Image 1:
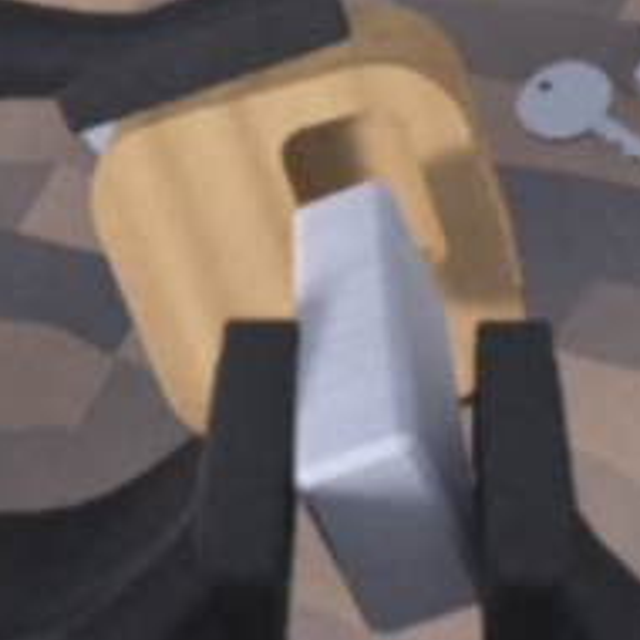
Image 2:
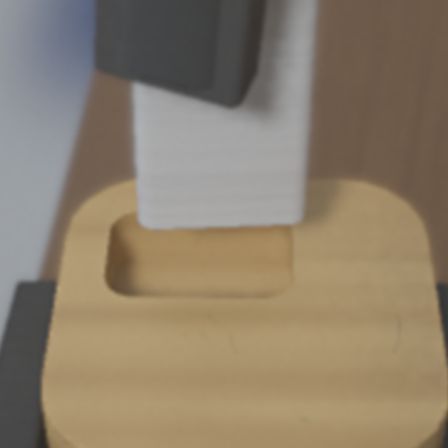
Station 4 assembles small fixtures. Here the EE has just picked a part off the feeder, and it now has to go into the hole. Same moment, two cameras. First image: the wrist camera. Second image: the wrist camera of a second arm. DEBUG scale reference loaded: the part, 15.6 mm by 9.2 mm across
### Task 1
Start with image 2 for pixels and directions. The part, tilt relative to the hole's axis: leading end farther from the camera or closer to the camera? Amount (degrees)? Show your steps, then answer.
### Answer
If it were straight, the part would be seen about 48° from end-on
It's seen about 50° from end-on
Its rear end leans 50 - 48 = 2° farther from the camera, so its leading end points closer to the camera
So: 2° closer
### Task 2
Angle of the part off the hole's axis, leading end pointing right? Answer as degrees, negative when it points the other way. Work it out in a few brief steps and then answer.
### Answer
Leading end at [220, 201]
10 mm back along its center line: [221, 117]
If it were straight, that would be at [219, 119]
The difference has a component of 1.9 px right
At about 11.02 px/mm, that's 1.9 / 11.02 = 0.2 mm
Its rear end leans asin(0.2 / 10) = 1° that way, so its leading end points left
So: -1
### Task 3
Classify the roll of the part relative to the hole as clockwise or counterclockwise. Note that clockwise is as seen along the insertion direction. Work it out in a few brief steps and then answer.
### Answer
Across its leading end, its midline runs from [147, 204] to [292, 199]
Matched to the hole, that would run from [147, 200] to [292, 203]
So it's rolled about 5° counterclockwise
So: Counterclockwise
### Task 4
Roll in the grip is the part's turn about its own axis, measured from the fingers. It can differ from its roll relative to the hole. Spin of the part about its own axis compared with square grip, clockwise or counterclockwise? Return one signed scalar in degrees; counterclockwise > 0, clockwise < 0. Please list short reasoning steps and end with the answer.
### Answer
Across its leading end, its midline runs from [147, 204] to [292, 199]
Square in the fingers, that would run from [151, 186] to [290, 216]
So it's rolled about 22° counterclockwise
So: +22
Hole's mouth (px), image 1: [364, 205]
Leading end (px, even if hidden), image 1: [370, 260]
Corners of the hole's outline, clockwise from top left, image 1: [272, 136], [398, 101], [454, 272], [333, 304]
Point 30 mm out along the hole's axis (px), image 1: [362, 380]
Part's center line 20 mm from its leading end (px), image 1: [380, 382]
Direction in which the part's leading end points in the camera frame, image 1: [-0.07, -0.40, 0.91]
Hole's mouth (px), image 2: [200, 253]
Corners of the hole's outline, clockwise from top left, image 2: [112, 211], [292, 212], [295, 298], [100, 297]
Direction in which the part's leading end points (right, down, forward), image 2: [-0.03, 0.79, 0.61]
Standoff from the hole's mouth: 7.0 mm
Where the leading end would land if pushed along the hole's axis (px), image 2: [220, 254]
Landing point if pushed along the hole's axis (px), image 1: [370, 224]
